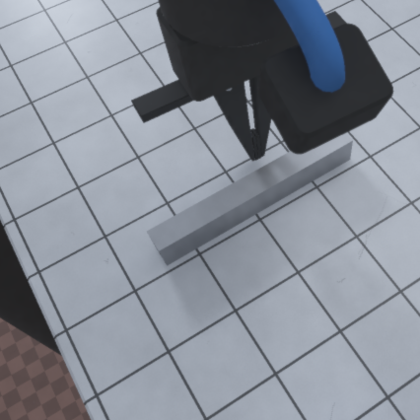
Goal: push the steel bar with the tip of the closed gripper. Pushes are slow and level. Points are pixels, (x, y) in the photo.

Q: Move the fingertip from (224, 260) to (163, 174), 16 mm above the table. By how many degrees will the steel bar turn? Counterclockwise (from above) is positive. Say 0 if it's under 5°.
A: -37
